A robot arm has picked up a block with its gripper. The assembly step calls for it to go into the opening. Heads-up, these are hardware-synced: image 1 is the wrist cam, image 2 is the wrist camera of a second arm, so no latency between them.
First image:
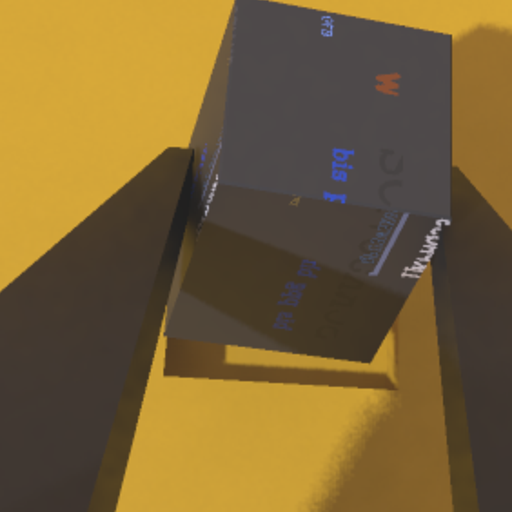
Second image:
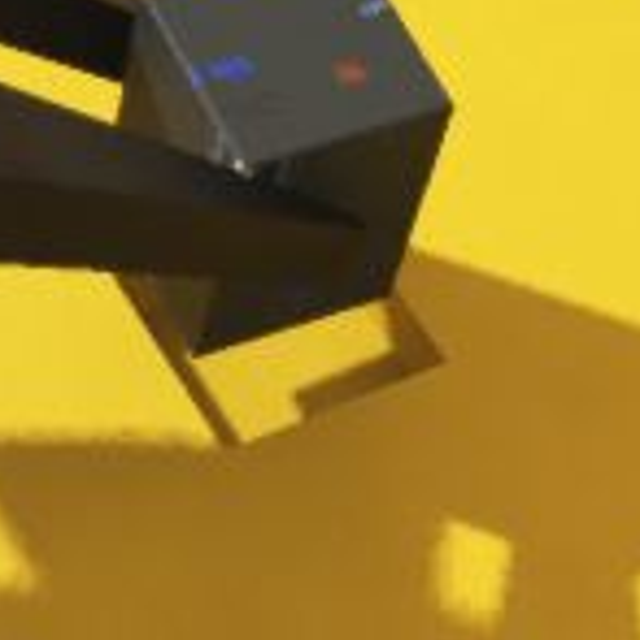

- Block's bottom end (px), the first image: (274, 260)
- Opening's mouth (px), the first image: (287, 276)
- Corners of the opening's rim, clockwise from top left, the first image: (182, 168), (400, 187), (398, 390), (163, 376)
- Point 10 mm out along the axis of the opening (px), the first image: (297, 238)
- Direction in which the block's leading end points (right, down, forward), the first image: [-0.31, 0.59, 0.75]
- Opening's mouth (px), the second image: (277, 316)
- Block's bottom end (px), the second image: (244, 245)
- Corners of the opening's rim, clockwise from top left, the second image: (109, 271), (327, 189), (448, 362), (224, 450)
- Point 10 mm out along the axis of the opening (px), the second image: (283, 255)
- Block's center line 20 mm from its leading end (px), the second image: (277, 122)
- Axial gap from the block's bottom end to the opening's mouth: 10.5 mm
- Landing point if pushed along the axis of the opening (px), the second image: (239, 310)
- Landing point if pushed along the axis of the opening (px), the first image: (265, 300)
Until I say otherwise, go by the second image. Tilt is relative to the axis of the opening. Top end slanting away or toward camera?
toward
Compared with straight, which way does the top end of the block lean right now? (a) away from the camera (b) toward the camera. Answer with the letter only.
b
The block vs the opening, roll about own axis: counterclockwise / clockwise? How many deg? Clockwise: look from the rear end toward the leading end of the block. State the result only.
1° clockwise
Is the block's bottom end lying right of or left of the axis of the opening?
Left
